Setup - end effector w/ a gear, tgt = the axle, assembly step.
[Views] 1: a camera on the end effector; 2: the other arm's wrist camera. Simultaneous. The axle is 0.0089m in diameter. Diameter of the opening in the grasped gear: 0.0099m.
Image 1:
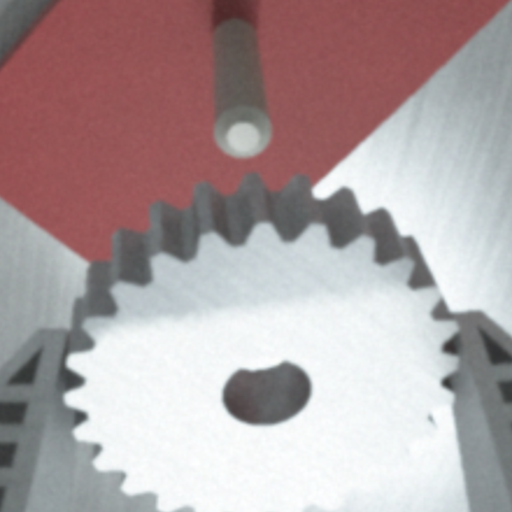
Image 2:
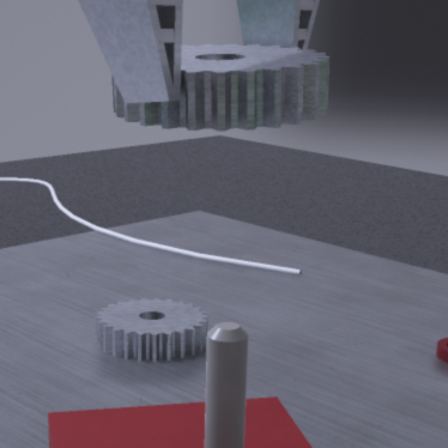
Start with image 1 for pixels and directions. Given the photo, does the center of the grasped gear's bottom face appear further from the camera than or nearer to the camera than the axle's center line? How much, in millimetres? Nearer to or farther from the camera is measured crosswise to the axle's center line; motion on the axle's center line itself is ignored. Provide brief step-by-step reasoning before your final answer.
Image 1: leading end at [256, 335], axle at [243, 137]
Image 2: leading end at [220, 109], axle at [228, 325]
Let g be the gap along the axis, d the offset away from image 1's camera, and s the offset to the right in image 1
s ≈ -0.3 mm
In image 1 it looks 22.7 mm out along the axis: 0.44 g + 0.9 d = 22.7
In image 2 it looks 42.9 mm out along the axis: 0.94 g + 0.16 d - 0.29 s = 42.9
Solving: g = 45.0 mm, d = 3.2 mm
So: further, 3.2 mm
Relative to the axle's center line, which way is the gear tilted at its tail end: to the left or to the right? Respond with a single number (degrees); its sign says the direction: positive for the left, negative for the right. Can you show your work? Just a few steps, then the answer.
Leading end at [256, 335]
10 mm back along its center line: [267, 392]
If it were straight, that would be at [261, 392]
The difference has a component of 6.0 px to the right
At about 9.48 px/mm, that's 6.0 / 9.48 = 0.6 mm
Its tail end leans asin(0.6 / 10) = 3° that way, so its leading end points to the left
So: -3
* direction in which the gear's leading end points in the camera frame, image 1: [-0.06, -0.41, 0.91]
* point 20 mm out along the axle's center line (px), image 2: [230, 234]
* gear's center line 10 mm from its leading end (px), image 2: [220, 58]
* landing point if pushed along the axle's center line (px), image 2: [215, 322]
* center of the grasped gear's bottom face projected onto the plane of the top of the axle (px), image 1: [243, 156]
